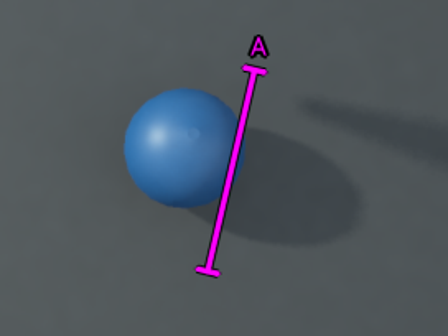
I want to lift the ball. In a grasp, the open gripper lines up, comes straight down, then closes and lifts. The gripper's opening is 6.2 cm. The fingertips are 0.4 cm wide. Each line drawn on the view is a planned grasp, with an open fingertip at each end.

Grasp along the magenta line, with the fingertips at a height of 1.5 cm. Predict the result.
A finger catches its edge, and pushes it aside.
